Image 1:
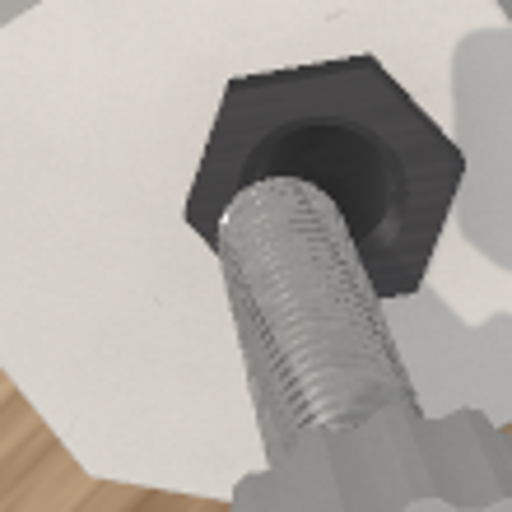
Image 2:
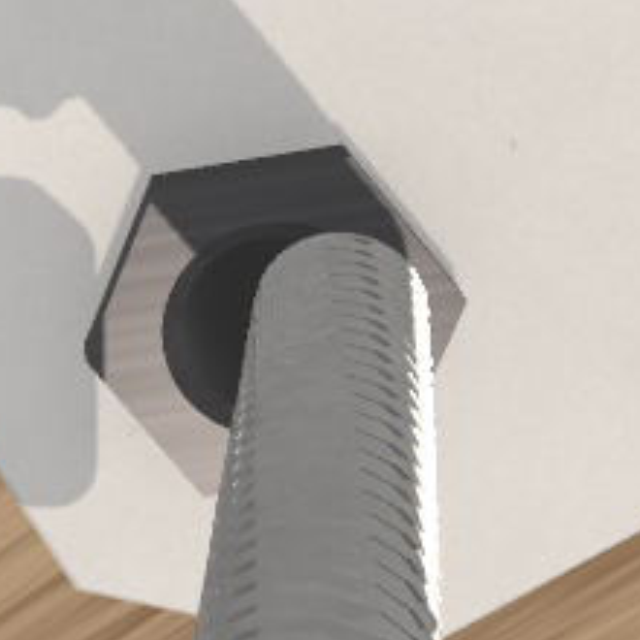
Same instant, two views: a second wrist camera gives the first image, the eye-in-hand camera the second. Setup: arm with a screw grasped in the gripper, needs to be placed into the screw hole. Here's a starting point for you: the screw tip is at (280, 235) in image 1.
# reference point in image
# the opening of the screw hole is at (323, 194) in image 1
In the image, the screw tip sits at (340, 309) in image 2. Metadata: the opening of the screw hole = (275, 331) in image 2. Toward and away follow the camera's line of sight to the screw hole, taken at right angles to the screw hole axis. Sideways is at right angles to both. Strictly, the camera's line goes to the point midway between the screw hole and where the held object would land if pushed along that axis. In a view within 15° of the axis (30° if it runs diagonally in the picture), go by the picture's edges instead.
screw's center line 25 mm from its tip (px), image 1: (306, 317)
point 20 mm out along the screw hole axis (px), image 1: (317, 269)
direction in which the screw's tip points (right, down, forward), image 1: [-0.16, -0.20, 0.97]
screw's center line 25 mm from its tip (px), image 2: (331, 431)
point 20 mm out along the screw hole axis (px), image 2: (304, 408)
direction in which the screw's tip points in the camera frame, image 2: [0.19, -0.34, 0.92]
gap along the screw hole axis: 4.1 mm
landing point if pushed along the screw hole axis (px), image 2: (333, 295)
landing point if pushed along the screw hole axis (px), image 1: (281, 220)
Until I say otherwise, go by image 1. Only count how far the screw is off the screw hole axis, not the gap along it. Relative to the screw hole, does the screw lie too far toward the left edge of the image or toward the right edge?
It lies too far toward the left edge.
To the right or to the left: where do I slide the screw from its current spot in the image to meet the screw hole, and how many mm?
To the right, 4.8 mm
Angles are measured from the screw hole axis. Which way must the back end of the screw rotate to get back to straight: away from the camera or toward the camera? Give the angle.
Away from the camera, 6°
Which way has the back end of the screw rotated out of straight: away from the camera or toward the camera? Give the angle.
Toward the camera, 6°
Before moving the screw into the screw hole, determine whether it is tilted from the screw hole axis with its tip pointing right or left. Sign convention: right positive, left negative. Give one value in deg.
-9
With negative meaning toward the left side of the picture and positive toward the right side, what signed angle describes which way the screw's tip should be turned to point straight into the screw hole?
+9°
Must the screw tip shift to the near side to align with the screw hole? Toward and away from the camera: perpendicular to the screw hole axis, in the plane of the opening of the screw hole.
yes
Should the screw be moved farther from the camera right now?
No
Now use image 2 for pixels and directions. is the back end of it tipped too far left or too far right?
left
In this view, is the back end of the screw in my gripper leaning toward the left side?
Yes
